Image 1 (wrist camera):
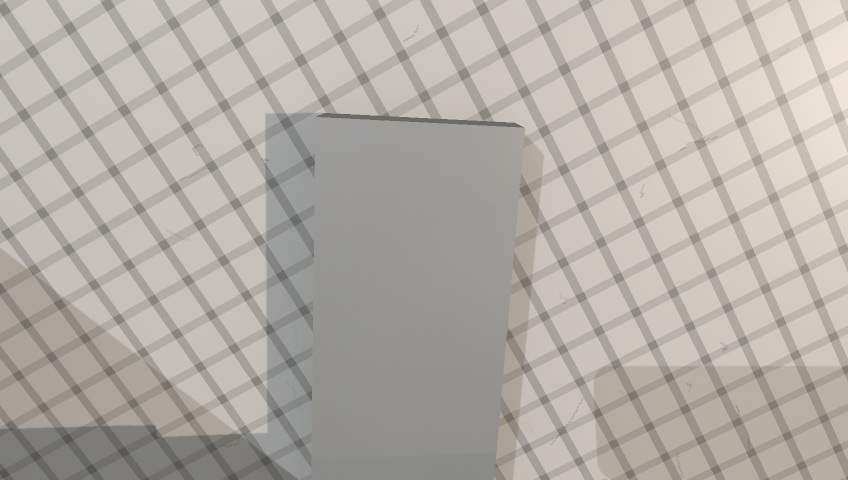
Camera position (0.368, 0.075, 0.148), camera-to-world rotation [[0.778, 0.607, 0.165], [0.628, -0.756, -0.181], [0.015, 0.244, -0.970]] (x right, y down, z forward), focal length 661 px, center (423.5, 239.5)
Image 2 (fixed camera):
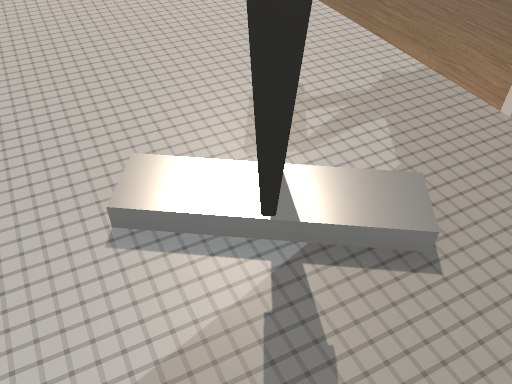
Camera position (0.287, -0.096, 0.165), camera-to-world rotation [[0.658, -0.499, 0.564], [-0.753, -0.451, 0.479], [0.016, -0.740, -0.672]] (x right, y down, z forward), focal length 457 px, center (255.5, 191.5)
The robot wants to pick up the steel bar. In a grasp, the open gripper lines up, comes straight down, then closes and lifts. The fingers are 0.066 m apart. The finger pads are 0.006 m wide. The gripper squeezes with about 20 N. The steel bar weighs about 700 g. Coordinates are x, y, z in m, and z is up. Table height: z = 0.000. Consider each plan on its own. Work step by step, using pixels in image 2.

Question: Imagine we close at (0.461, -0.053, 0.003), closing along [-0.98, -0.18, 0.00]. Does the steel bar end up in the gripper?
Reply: Open fingertips: (394, 263) and (432, 181)
Their height above the table: 0.003 m
Way in: clear.
The fingers overlap it by 0.011 m from their tips.
They meet a corner or a slope.
That's too steep for friction to hold.
Answer: No

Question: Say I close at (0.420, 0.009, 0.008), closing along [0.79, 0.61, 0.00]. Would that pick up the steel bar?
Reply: Open fingertips: (263, 245) and (270, 155)
Their height above the table: 0.008 m
Way in: clear.
The fingers overlap it by 0.006 m from their tips.
Width at the pads: 0.042 m
Once gripped, the pads press on it head-on.
Weight: about 700 g
Center of mass: (271, 199), 0.003 m horizontally from the middle of where it's gripped
The pads can hold that.
Answer: Yes

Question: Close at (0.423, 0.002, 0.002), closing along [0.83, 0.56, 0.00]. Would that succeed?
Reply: Open fingertips: (274, 257) and (285, 166)
Their height above the table: 0.002 m
Way in: clear.
The fingers overlap it by 0.011 m from their tips.
Width at the pads: 0.042 m
Once gripped, the pads press on it head-on.
Weight: about 700 g
Center of mass: (271, 199), 0.005 m horizontally from the middle of where it's gripped
The pads can hold that.
Answer: Yes.

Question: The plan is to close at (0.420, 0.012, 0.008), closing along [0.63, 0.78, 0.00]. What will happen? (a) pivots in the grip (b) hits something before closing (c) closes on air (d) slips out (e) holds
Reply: Open fingertips: (252, 153) and (277, 240)
Their height above the table: 0.008 m
Way in: clear.
The fingers overlap it by 0.005 m from their tips.
Width at the pads: 0.044 m
Once gripped, the pads press on it about 15° from head-on.
Weight: about 700 g
Center of mass: (271, 199), 0.004 m horizontally from the middle of where it's gripped
The pads can hold that.
Answer: e

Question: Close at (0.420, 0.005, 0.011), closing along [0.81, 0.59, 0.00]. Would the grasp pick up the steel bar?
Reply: Open fingertips: (269, 245) and (277, 154)
Their height above the table: 0.011 m
Way in: clear.
The fingers overlap it by 0.003 m from their tips.
Width at the pads: 0.041 m
Once gripped, the pads press on it head-on.
Weight: about 700 g
Center of mass: (271, 199), 0.002 m horizontally from the middle of where it's gripped
The pads can hold that.
Answer: Yes
